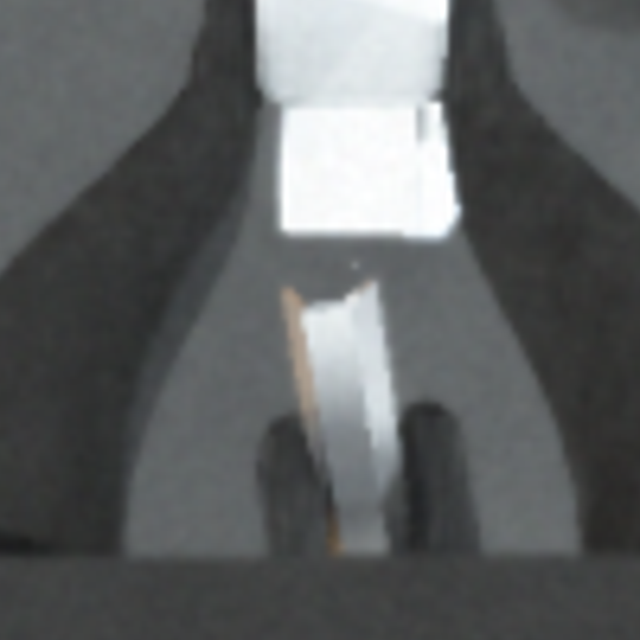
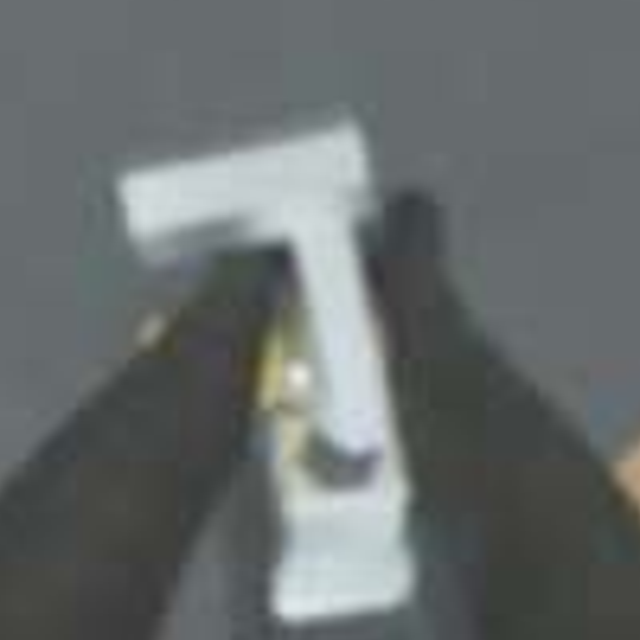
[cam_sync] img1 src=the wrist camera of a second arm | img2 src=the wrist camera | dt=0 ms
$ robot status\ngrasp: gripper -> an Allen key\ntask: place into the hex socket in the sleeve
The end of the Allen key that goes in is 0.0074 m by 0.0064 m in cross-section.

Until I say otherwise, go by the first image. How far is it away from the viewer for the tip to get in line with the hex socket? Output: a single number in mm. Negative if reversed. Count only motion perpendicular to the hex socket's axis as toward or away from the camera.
-0.3

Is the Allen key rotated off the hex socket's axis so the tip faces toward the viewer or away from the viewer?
Toward

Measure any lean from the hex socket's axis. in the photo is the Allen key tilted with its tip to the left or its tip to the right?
left
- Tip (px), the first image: (327, 282)
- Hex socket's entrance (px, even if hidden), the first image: (351, 207)
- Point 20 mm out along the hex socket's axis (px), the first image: (352, 435)
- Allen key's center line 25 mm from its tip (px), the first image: (368, 536)
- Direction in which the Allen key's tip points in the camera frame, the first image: [-0.12, -0.90, -0.43]
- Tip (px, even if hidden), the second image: (362, 417)
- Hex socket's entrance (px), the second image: (339, 455)
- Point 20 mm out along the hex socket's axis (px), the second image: (345, 347)
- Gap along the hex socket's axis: 6.4 mm
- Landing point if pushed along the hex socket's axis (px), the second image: (360, 449)
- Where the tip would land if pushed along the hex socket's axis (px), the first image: (327, 206)

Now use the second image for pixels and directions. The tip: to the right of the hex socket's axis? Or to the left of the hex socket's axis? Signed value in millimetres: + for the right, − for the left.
1.8
